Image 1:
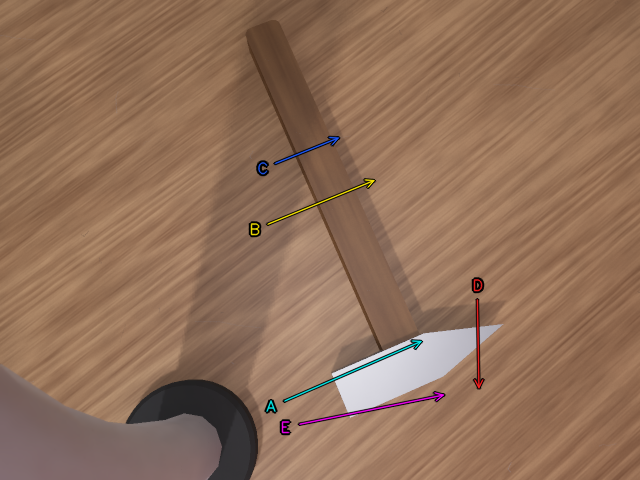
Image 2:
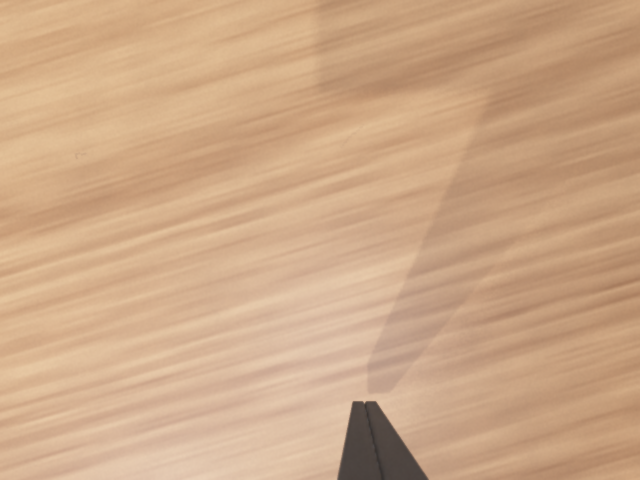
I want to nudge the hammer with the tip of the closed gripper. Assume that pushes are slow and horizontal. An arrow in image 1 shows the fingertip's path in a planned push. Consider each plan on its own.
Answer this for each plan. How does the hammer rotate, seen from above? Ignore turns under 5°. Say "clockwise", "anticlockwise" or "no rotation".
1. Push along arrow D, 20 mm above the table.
clockwise
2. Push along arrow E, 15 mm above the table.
anticlockwise
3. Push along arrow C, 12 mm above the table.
clockwise
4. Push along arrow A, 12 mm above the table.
anticlockwise
